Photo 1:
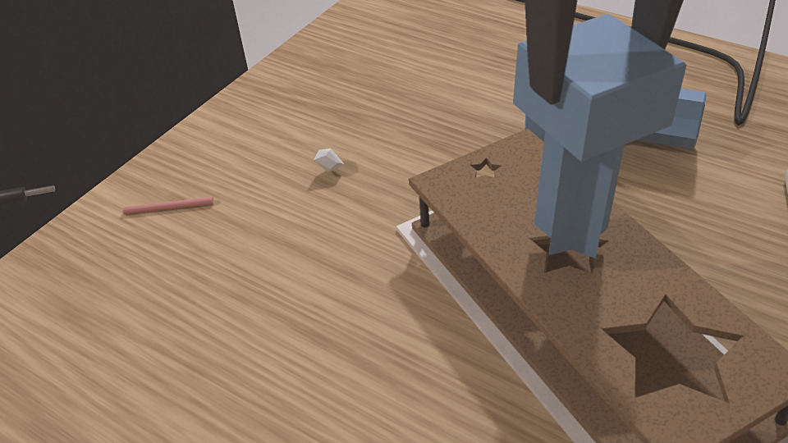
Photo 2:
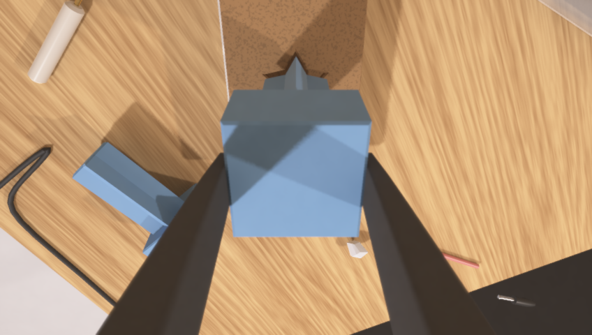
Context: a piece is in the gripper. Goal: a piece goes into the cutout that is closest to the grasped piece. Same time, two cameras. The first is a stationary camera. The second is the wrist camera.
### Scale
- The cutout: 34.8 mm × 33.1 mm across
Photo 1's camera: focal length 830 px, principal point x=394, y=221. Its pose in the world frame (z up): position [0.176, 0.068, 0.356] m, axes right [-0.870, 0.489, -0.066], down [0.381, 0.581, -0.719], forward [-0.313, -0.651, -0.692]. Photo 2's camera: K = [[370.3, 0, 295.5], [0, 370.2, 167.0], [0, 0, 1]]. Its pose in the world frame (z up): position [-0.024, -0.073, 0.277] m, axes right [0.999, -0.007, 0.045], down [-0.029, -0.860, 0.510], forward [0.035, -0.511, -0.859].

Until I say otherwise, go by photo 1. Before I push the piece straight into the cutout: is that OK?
Yes. It's lined up and straight, so slide it straight in.

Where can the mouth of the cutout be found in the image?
x=569, y=248

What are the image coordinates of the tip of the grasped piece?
x=570, y=236

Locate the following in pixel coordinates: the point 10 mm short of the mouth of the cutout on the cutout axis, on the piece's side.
x=570, y=233

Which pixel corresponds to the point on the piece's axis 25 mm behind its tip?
x=577, y=196

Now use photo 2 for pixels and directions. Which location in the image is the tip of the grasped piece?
x=296, y=88

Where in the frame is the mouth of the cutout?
x=295, y=83

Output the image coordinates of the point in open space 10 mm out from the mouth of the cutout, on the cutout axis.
x=296, y=89

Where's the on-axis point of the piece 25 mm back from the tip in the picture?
x=296, y=104

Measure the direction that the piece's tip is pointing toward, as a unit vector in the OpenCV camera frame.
[0.00, -0.51, 0.86]

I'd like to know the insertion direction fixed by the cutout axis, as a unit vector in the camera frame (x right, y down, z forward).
[-0.04, -0.51, 0.86]

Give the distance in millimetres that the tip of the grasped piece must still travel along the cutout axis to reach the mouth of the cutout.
8.1 mm

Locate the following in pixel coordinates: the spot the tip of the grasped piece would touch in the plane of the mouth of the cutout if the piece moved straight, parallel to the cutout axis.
x=295, y=83

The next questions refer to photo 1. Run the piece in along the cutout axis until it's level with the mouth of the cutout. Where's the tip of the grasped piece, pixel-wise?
x=569, y=248
